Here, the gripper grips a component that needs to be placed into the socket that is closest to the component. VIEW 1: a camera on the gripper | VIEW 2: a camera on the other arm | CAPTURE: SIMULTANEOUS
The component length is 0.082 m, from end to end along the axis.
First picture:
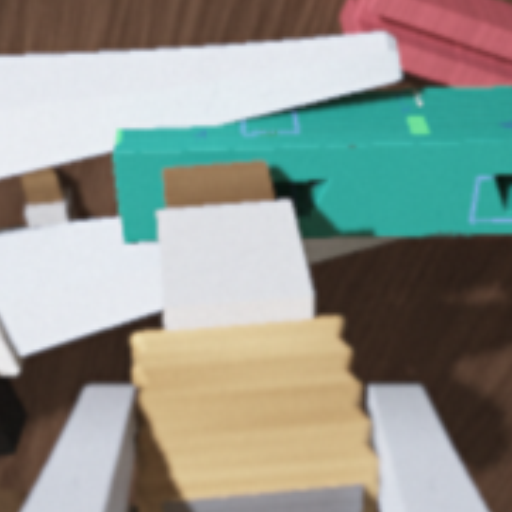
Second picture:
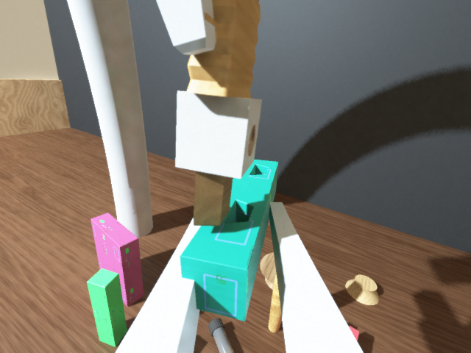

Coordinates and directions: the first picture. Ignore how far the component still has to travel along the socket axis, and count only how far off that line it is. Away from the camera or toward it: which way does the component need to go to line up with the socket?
away

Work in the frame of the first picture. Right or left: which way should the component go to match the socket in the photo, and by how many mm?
Right, 10.5 mm

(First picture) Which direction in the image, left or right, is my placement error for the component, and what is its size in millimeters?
Left, 10.5 mm

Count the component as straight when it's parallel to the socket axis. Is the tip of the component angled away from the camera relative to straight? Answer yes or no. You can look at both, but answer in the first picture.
no

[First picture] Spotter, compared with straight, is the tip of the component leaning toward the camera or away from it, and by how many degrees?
Toward the camera, 4.1°

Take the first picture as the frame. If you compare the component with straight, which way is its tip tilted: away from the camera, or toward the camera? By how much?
Toward the camera, 4.1 degrees

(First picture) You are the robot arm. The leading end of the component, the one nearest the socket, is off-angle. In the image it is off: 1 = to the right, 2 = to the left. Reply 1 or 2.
2

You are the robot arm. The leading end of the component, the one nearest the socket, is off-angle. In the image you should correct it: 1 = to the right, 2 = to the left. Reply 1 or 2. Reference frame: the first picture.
1

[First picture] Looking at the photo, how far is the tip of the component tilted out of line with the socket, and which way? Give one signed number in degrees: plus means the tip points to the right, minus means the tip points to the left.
-4.1°
